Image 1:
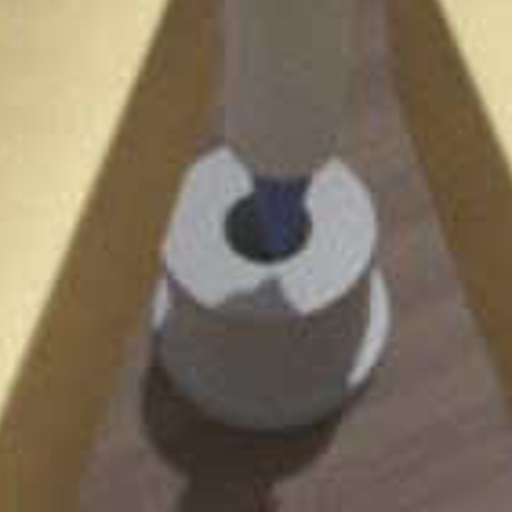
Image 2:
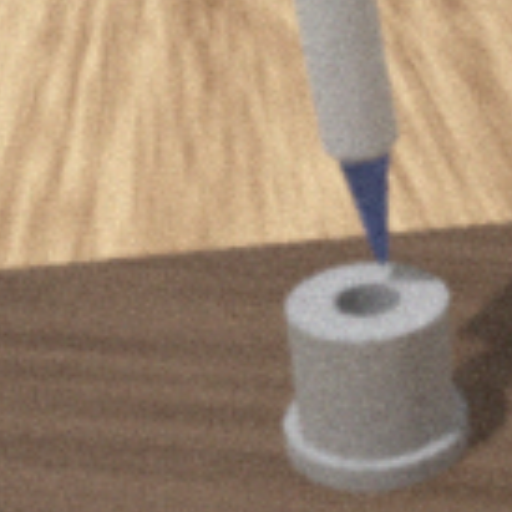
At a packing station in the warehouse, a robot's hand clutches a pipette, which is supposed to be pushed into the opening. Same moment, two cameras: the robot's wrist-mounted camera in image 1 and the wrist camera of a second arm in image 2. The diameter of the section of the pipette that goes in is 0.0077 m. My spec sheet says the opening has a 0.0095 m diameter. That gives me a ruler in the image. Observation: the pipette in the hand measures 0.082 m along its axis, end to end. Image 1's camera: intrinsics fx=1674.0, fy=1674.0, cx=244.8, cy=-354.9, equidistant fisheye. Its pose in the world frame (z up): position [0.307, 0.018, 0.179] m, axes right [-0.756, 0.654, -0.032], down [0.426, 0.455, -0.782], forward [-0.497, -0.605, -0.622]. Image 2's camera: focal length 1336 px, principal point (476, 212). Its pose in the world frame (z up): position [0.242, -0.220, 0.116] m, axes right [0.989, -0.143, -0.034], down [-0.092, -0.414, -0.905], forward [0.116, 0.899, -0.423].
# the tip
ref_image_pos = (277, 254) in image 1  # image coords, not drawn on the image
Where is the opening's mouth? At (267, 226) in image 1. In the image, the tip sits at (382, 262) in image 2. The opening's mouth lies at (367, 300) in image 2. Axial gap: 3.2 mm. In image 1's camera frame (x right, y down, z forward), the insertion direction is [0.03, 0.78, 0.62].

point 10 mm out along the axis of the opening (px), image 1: (265, 175)
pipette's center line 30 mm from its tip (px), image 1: (286, 57)
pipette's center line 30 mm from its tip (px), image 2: (347, 66)
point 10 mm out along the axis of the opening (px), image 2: (362, 235)
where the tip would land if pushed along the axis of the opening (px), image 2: (384, 282)
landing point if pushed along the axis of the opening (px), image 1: (278, 270)

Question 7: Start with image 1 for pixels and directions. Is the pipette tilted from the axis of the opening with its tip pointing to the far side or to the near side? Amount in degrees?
near side, 5 degrees

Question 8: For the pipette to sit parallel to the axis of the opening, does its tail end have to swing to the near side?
yes

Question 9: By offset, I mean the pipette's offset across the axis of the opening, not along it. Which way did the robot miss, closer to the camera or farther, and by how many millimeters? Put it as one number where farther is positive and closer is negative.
-5 mm

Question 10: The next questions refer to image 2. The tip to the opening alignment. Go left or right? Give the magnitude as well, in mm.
left, 3 mm

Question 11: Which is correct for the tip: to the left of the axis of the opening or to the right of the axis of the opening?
right

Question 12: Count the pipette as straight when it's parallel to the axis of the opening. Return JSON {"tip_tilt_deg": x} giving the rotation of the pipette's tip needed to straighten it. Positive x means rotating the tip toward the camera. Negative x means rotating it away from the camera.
{"tip_tilt_deg": 3}

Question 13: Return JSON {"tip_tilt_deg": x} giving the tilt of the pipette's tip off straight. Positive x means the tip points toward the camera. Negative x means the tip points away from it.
{"tip_tilt_deg": -3}

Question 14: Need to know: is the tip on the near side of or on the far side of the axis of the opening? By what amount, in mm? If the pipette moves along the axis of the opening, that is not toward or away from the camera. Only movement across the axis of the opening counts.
far side, 5 mm
